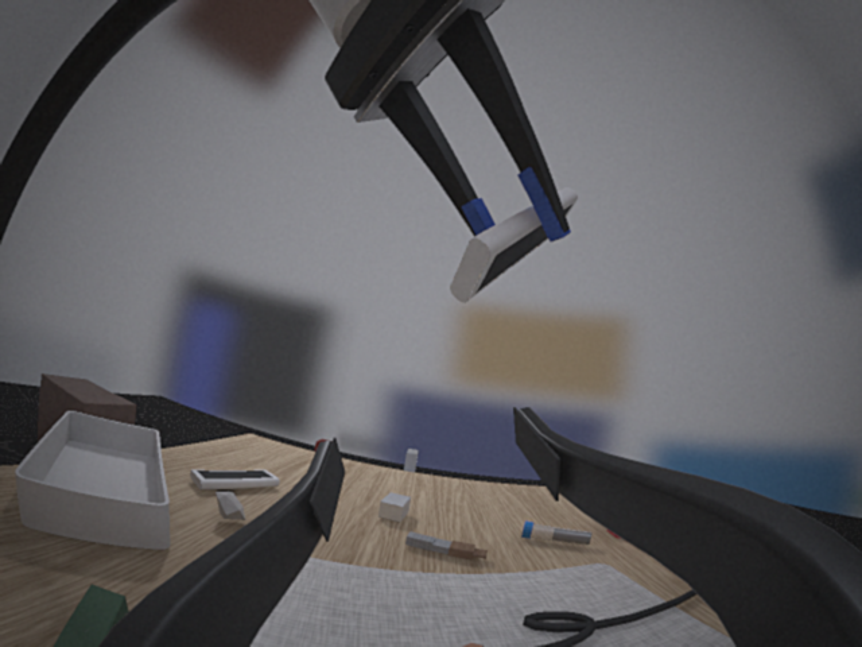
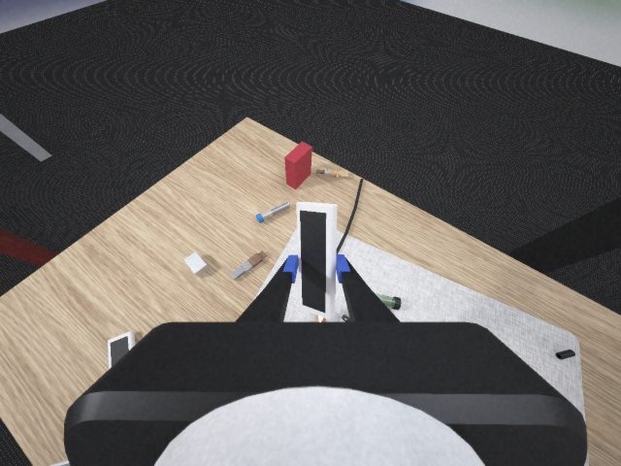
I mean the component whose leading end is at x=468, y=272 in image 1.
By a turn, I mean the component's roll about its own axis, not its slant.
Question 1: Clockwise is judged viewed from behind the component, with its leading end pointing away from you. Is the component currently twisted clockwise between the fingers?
Yes
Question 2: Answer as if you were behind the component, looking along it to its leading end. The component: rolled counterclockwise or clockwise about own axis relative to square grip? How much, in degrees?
Clockwise, 31°
